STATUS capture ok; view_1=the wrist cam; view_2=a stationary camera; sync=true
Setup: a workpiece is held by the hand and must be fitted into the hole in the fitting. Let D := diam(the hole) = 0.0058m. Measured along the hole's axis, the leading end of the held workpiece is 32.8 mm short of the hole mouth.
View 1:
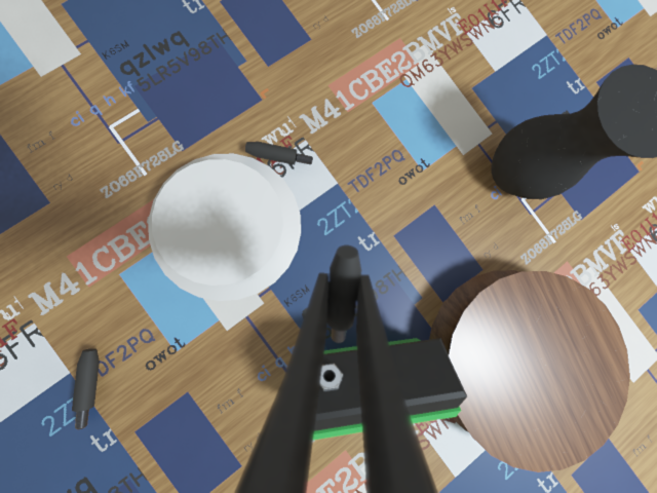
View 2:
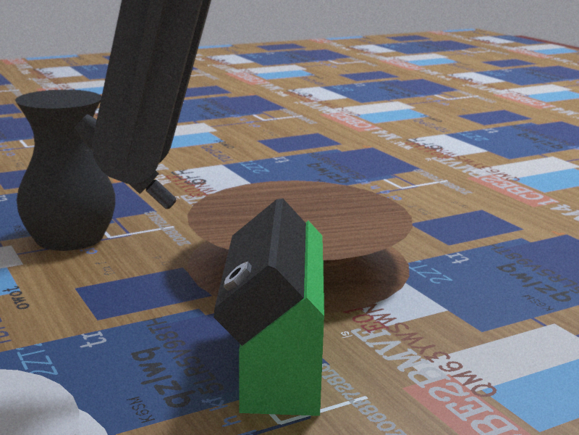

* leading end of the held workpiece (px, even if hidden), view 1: (338, 337)
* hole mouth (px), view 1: (329, 375)
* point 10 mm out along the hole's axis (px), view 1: (329, 366)
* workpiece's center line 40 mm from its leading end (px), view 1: (346, 258)
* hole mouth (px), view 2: (235, 273)
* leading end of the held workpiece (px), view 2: (172, 205)
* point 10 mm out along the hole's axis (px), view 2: (216, 253)
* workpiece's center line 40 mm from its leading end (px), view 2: (87, 126)
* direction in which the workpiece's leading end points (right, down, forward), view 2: [0.72, 0.68, 0.17]
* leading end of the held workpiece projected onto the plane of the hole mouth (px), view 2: (235, 269)
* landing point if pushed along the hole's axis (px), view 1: (336, 373)

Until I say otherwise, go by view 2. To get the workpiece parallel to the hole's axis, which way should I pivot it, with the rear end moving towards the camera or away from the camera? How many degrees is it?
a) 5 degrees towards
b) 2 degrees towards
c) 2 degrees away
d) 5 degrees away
a

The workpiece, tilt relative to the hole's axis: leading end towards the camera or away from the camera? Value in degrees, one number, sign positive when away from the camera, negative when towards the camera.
-5

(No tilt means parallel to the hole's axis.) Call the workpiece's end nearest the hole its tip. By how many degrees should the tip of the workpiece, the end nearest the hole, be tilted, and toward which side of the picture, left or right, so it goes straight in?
3° to the left

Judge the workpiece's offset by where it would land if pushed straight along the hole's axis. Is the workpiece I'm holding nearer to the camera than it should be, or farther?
It's farther than it should be.

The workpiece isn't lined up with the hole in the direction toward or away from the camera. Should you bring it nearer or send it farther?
Nearer
